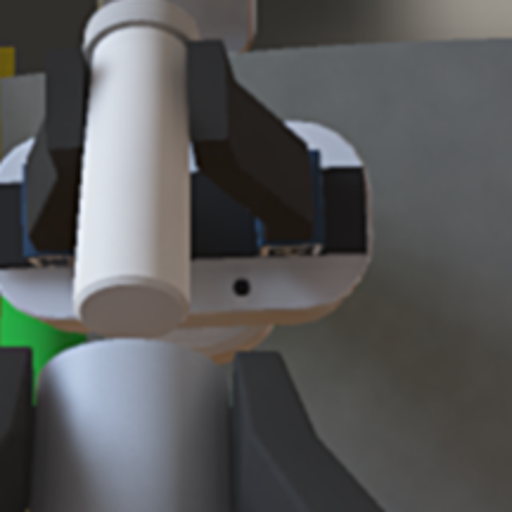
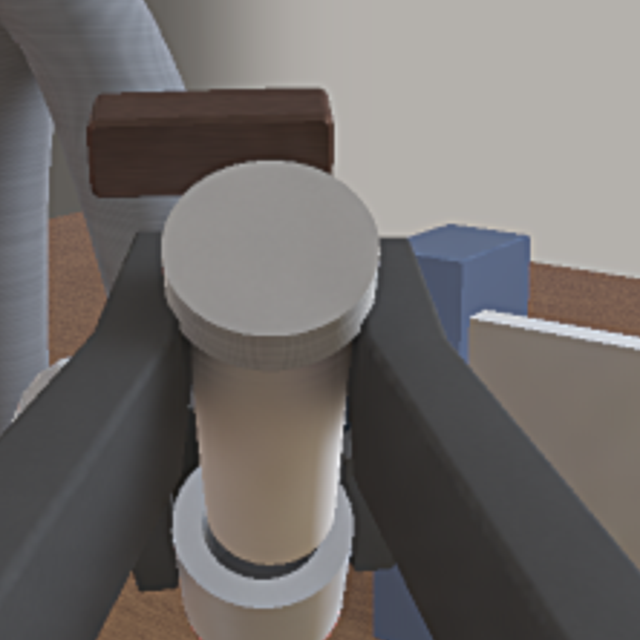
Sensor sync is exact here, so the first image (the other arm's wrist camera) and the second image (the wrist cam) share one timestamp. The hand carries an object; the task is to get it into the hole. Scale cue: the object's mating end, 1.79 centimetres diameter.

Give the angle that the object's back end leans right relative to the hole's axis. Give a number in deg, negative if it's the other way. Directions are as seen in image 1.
1
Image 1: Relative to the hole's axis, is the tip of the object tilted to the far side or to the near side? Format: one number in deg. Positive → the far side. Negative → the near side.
0
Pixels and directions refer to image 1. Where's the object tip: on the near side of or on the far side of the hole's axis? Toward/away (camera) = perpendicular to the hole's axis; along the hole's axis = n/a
Far side
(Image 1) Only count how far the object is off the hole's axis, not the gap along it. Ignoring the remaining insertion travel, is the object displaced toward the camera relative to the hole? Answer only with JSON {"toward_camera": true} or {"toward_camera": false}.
{"toward_camera": false}
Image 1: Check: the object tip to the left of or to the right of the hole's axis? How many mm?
Left, 1 mm
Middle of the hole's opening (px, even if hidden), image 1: x=132, y=389
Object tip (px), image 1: x=131, y=313
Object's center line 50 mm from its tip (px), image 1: x=140, y=83
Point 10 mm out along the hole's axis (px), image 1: x=134, y=330
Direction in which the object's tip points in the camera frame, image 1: [0.00, 0.89, -0.46]
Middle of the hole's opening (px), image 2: x=262, y=523
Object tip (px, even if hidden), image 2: x=270, y=508
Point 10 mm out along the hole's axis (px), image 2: x=262, y=495
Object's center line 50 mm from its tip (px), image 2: x=270, y=311
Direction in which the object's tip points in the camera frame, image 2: [-0.07, 0.53, 0.84]
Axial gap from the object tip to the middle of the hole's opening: 16 mm
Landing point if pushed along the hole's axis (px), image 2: x=269, y=552
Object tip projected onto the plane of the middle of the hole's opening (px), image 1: x=129, y=405
